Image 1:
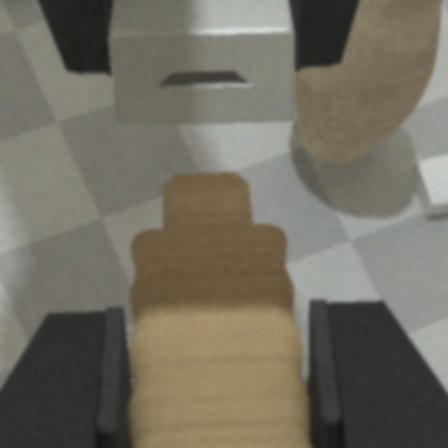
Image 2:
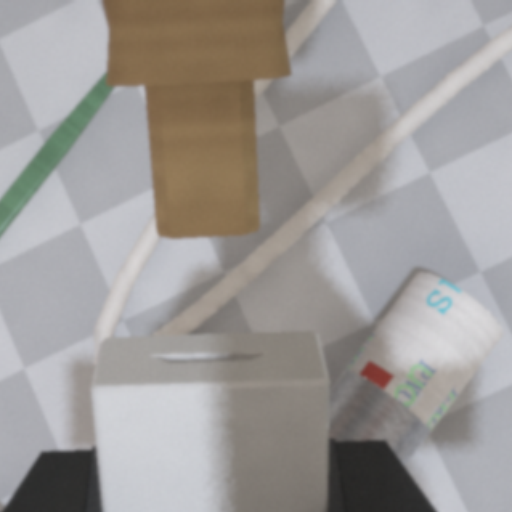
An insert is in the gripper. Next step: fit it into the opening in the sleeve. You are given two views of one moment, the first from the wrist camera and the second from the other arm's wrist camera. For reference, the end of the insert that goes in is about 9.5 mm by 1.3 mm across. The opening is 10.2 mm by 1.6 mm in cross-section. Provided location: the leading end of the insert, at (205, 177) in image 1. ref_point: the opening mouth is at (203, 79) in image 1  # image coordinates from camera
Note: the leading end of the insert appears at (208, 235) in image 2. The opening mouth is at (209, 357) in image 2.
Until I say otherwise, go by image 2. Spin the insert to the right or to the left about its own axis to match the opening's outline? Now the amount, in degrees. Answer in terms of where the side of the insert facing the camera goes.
0.0°

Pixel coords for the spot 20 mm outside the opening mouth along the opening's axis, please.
(201, 128)

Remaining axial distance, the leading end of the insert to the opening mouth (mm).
8.6 mm

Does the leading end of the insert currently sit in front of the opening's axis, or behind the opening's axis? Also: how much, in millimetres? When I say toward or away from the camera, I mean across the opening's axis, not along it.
7.8 mm behind

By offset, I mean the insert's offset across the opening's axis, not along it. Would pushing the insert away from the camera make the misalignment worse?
Yes

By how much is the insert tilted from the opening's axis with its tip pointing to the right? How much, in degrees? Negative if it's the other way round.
1.3

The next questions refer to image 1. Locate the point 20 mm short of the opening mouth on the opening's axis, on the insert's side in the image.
(204, 162)

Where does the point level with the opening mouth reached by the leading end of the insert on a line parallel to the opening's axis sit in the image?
(204, 142)

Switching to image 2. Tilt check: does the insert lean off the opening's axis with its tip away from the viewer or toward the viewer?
toward

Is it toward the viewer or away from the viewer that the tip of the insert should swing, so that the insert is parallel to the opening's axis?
away

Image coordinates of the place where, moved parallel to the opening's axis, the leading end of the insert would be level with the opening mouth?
(211, 323)

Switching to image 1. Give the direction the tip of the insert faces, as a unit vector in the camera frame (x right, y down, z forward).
[-0.09, -0.61, 0.79]

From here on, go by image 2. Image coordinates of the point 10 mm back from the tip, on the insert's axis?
(201, 122)

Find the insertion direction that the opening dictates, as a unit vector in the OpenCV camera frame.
[0.02, 0.87, 0.49]

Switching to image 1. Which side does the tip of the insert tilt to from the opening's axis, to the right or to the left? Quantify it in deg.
1.4° left
